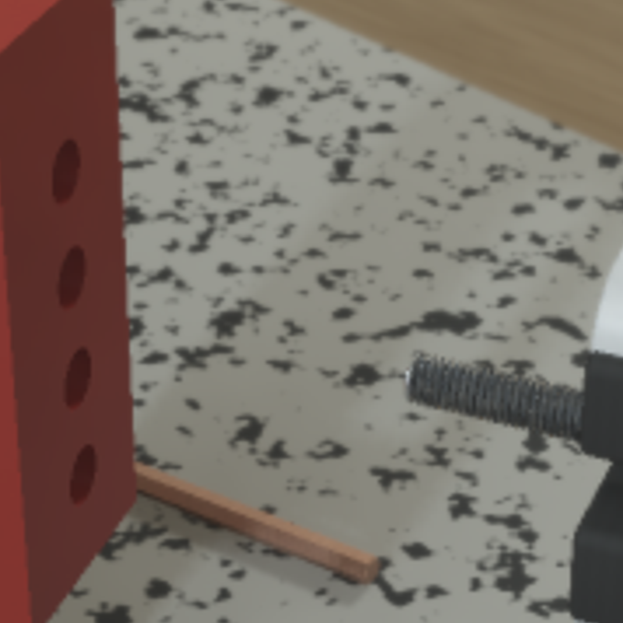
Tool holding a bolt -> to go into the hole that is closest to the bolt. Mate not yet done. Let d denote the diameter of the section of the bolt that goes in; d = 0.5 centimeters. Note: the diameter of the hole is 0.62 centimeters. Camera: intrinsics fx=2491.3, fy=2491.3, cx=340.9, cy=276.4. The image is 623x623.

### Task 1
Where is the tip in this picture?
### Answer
(413, 376)
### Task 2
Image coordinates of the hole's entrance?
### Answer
(72, 277)
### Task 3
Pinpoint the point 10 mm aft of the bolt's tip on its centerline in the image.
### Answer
(517, 401)
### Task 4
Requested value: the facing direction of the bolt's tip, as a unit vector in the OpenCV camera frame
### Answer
[-0.92, -0.21, 0.32]
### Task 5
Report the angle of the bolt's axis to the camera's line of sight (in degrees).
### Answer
73.2°
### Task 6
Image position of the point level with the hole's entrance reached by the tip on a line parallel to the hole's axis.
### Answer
(67, 313)
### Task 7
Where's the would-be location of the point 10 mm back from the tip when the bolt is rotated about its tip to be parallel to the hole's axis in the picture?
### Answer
(519, 396)
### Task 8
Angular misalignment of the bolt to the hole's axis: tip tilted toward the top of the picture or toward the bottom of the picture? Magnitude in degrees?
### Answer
up, 2.7°
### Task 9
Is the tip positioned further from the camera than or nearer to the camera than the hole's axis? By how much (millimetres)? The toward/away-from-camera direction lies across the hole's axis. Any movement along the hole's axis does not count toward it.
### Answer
further, 1 mm
